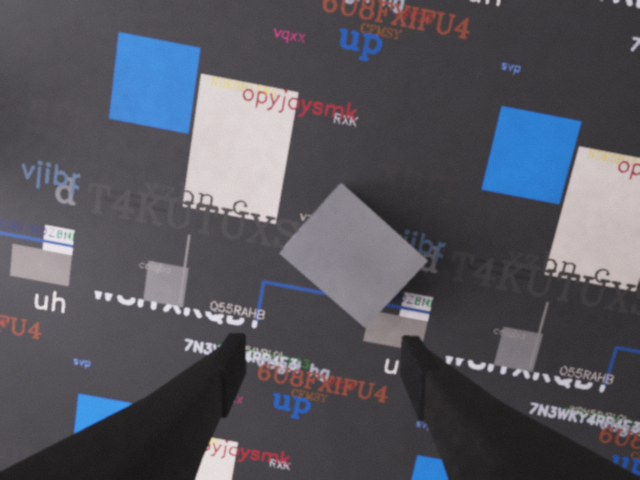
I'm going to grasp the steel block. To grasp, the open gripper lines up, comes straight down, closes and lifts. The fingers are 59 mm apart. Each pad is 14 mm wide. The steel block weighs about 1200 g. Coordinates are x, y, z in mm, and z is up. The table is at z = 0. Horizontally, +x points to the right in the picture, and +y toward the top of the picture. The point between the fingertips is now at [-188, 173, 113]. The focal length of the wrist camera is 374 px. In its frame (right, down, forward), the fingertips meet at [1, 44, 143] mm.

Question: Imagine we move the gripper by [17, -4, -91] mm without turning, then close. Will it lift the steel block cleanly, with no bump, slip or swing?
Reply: No
